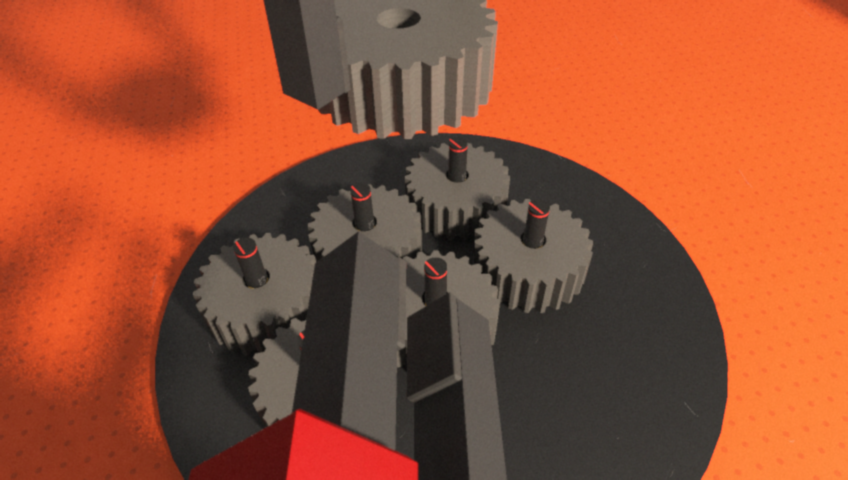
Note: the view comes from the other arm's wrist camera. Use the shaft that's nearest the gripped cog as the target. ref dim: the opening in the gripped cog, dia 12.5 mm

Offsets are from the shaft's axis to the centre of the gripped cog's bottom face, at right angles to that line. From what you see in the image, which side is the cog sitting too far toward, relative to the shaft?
The left
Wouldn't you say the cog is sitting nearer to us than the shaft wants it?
No
